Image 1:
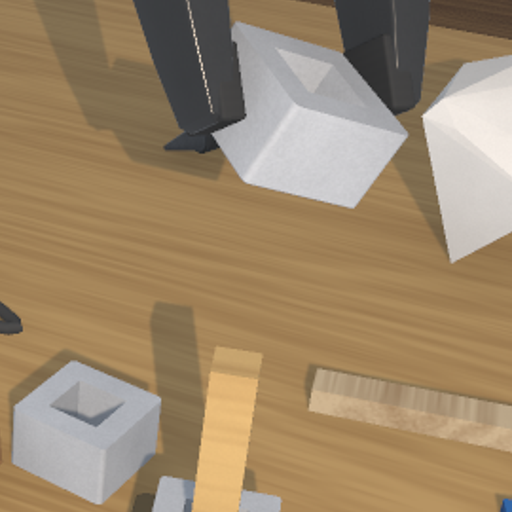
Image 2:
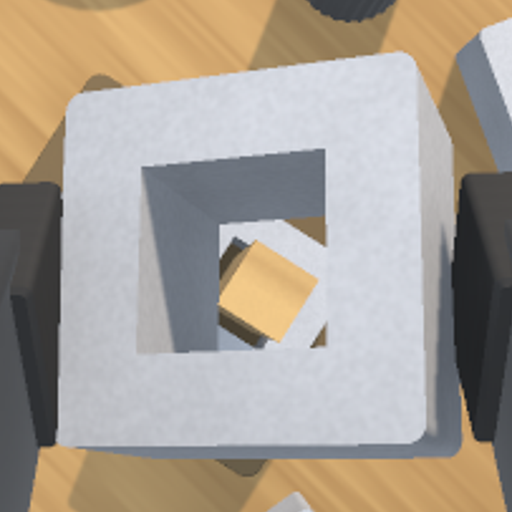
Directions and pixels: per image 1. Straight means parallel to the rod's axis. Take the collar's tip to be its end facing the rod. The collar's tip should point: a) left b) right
b
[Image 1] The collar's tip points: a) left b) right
a
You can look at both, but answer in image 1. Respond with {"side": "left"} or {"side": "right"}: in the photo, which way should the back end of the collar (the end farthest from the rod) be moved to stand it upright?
{"side": "left"}
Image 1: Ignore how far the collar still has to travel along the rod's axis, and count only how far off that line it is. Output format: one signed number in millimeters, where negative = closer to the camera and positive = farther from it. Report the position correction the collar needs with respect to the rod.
-2
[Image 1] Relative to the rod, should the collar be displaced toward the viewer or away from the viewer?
Toward the viewer
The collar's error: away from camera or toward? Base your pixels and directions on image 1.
Away from the camera.
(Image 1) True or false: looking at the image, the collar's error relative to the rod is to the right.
True
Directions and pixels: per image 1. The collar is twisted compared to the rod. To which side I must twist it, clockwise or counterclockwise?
Clockwise
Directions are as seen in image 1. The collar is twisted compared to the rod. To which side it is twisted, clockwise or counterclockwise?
Counterclockwise
